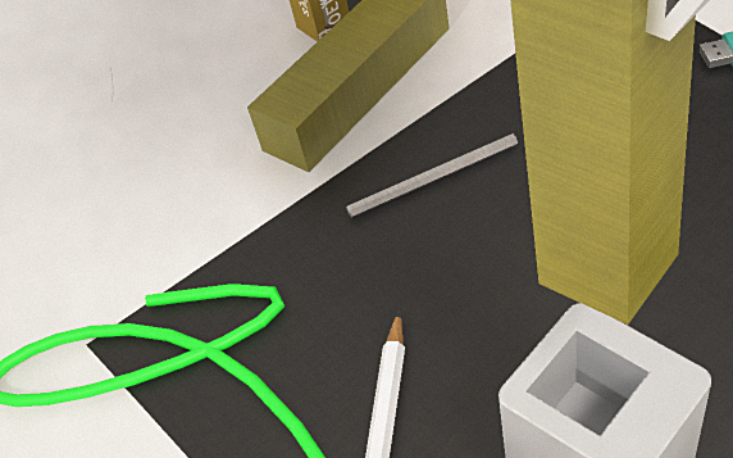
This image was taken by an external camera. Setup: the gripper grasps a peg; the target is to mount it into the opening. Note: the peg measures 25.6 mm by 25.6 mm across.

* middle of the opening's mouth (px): [587, 380]
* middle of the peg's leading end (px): [608, 268]
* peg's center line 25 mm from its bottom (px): [608, 200]
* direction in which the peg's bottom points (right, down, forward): [0.06, 0.60, 0.80]
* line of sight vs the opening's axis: 32°
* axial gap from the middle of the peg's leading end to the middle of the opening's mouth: 0.0536 m
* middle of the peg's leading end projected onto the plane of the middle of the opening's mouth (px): [603, 380]
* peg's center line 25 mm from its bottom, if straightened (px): [612, 202]
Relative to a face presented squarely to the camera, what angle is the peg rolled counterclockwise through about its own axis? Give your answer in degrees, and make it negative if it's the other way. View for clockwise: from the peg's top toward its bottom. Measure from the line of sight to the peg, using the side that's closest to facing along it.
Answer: -31
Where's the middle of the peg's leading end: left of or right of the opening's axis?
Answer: right
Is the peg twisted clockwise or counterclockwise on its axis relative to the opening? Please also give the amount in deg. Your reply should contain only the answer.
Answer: 3° counterclockwise
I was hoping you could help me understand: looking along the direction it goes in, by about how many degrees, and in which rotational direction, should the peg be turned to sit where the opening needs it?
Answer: 3° clockwise
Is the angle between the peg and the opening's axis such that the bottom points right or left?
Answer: right
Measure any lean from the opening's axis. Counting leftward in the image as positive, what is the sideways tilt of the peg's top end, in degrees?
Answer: 2°
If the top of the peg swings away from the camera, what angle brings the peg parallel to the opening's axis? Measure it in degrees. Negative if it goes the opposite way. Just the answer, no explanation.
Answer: -1
